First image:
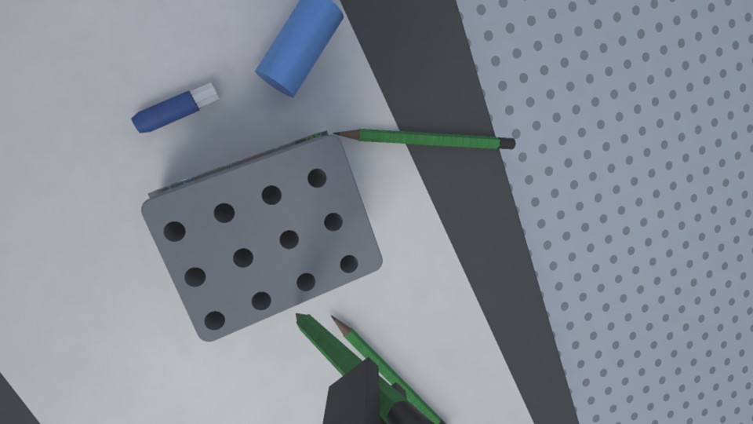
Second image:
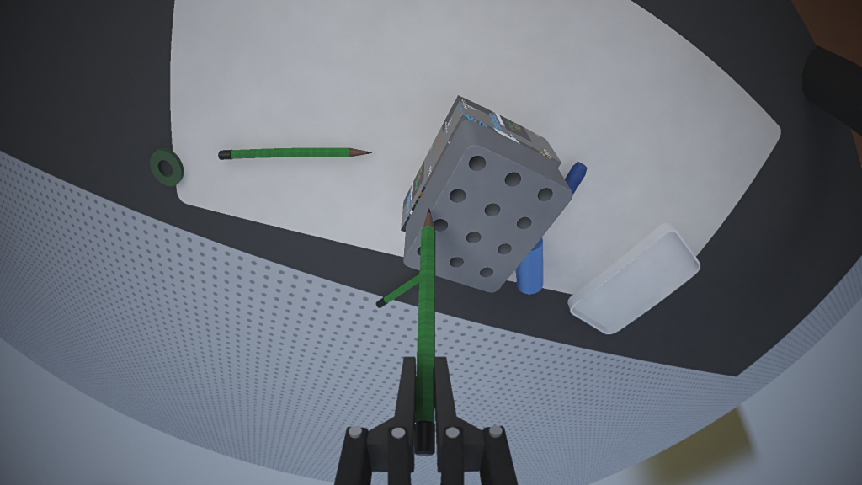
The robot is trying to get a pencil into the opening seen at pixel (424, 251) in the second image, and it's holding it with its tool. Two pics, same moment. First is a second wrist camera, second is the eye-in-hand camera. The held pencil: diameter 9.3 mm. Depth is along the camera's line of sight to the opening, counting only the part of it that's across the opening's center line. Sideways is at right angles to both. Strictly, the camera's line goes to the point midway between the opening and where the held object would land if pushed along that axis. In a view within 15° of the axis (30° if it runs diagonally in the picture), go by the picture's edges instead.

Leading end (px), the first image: (296, 313)
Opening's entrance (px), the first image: (349, 264)
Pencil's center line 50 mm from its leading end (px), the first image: (321, 338)
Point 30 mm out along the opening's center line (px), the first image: (361, 277)
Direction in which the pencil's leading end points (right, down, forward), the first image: [-0.39, -0.02, 0.92]
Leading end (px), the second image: (429, 208)
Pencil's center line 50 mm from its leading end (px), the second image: (427, 270)
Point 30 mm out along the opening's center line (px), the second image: (424, 281)
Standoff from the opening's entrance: 4 mm
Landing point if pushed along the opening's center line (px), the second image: (429, 205)
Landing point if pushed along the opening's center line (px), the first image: (295, 311)
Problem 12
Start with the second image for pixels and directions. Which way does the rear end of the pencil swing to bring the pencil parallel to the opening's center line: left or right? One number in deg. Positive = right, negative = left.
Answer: 1
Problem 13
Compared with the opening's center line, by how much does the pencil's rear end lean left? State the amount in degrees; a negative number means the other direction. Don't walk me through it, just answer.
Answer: 1
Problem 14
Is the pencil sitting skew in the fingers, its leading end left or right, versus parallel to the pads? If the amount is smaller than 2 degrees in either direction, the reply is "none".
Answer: none
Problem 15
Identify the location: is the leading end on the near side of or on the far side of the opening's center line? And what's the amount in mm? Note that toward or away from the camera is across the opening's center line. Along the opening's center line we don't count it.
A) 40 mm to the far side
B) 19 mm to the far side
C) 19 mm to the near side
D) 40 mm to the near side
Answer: D
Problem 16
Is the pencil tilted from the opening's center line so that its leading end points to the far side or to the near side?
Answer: Near side
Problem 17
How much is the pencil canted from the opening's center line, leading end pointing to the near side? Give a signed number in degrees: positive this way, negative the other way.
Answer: 9
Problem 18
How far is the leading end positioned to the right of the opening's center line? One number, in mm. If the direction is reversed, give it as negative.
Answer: 3
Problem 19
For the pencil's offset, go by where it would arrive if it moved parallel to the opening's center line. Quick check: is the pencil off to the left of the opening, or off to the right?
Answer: It's off to the right.
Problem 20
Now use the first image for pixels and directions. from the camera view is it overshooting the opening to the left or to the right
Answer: to the left
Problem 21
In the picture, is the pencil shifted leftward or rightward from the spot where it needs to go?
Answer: It's shifted leftward.
